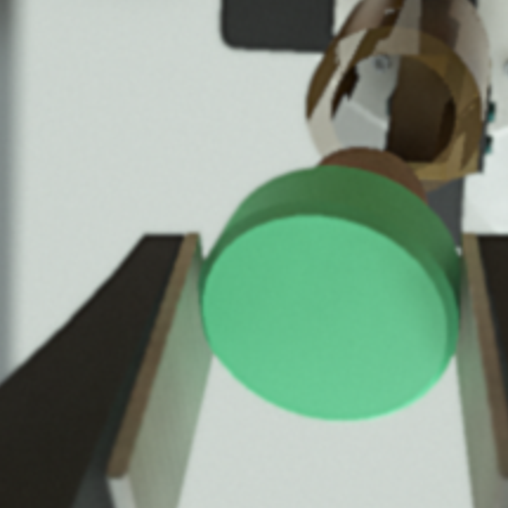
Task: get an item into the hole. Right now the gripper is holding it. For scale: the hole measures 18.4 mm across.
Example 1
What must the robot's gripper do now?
It's lined up and straight, so push it straight in.
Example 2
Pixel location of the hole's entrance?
[392, 116]
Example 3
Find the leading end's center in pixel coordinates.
[364, 204]
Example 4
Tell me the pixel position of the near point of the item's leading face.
[382, 150]
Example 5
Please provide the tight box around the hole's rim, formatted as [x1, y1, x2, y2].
[330, 54, 456, 173]
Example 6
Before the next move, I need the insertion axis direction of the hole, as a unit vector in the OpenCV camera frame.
[0.15, -0.51, 0.85]
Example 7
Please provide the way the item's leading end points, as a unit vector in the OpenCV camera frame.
[0.15, -0.51, 0.85]
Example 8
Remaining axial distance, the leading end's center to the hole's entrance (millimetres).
28.0 mm
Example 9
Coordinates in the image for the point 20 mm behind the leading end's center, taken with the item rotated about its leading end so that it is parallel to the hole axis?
[332, 298]
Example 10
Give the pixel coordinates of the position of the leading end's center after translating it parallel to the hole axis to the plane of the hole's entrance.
[394, 116]
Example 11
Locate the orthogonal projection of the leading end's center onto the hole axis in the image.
[362, 204]
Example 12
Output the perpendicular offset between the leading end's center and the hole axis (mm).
0.2 mm
